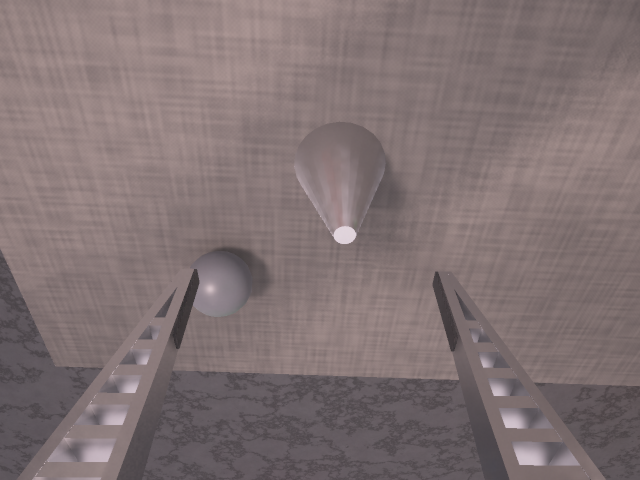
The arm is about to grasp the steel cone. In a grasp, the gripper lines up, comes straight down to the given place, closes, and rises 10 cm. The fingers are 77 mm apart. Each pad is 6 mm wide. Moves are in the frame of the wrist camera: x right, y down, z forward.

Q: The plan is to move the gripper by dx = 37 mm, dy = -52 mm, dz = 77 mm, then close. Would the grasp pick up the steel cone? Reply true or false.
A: false
